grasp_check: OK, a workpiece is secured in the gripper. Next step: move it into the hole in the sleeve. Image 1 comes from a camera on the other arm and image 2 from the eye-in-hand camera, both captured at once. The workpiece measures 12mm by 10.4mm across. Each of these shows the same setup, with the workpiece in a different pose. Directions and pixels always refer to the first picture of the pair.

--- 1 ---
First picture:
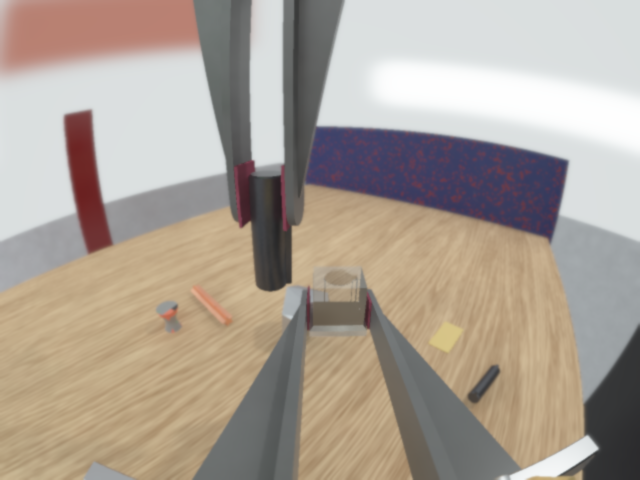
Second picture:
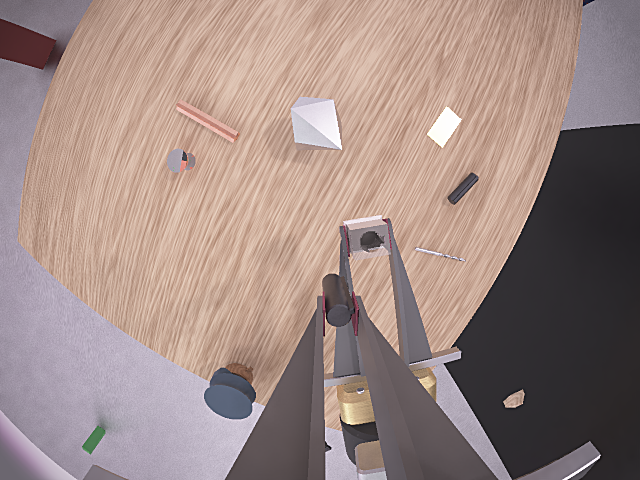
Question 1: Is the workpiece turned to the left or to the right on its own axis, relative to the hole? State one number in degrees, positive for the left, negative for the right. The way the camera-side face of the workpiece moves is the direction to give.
-11
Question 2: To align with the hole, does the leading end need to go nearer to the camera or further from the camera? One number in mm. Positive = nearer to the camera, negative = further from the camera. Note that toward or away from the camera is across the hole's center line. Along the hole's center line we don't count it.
-14.6
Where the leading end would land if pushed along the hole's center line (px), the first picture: [272, 299]

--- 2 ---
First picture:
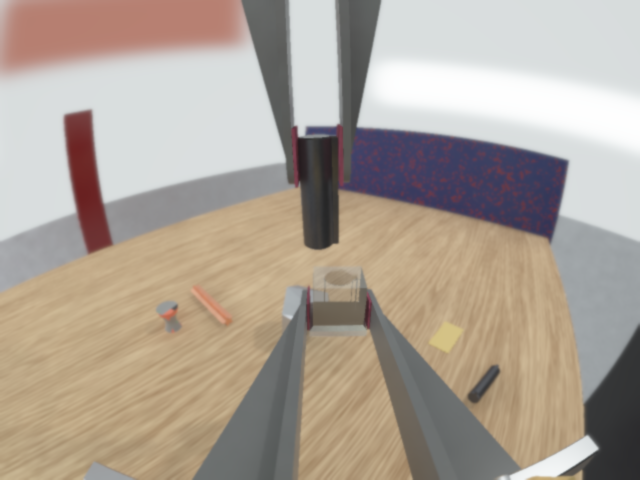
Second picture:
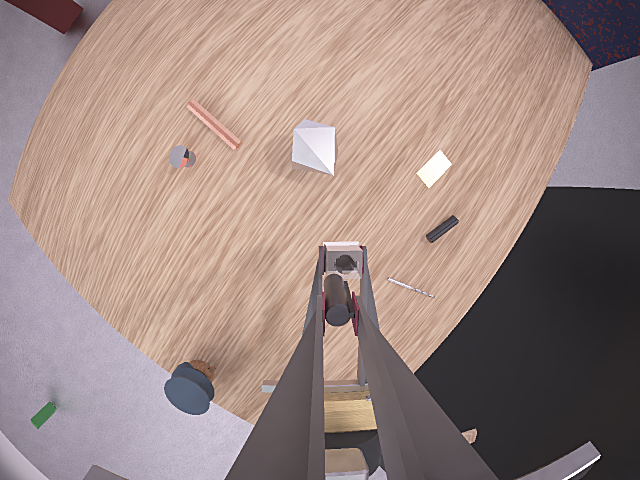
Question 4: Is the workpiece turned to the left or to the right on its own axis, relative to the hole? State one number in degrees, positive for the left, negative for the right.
0
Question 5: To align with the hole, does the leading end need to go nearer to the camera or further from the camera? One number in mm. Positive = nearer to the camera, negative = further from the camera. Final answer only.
-5.6
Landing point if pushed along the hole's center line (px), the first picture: [318, 283]

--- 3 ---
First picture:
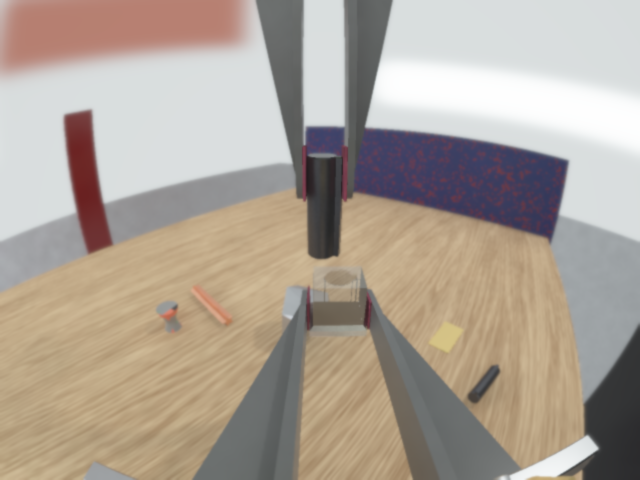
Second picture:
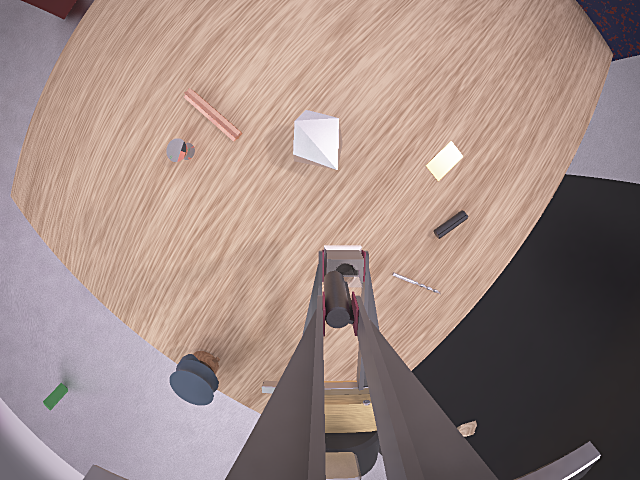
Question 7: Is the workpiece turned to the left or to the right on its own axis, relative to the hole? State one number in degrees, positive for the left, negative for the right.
18
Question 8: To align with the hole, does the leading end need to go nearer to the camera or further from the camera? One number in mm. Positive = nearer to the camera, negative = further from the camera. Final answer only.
0.1
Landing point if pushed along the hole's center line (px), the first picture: [321, 276]

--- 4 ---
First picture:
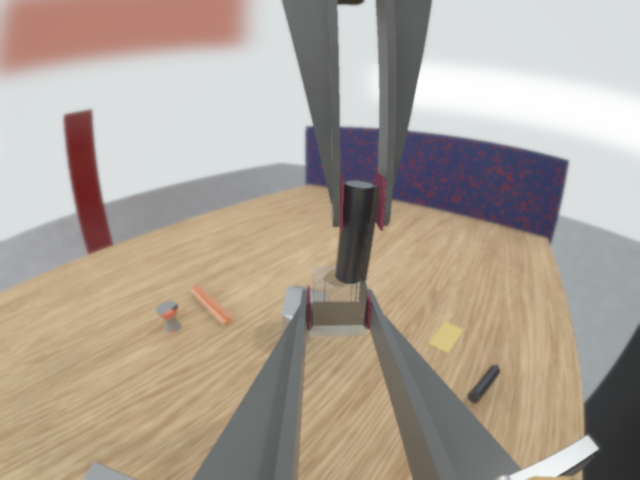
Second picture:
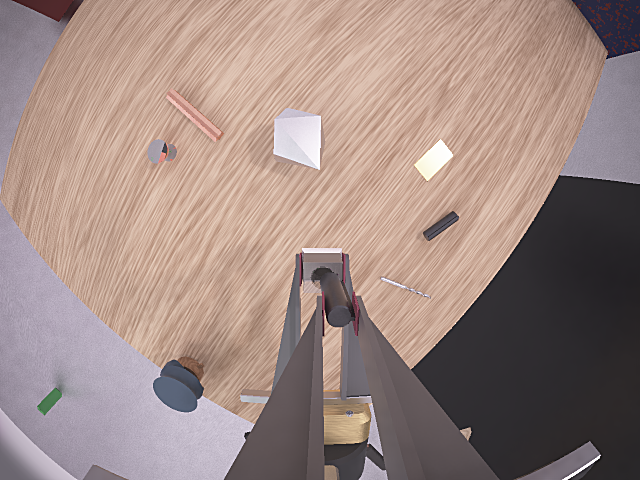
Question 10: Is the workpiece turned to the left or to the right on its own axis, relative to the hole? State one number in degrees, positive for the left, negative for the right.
10
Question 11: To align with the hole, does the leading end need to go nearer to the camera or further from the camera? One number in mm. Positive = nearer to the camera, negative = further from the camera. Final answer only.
-1.2
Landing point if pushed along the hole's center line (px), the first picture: [348, 278]
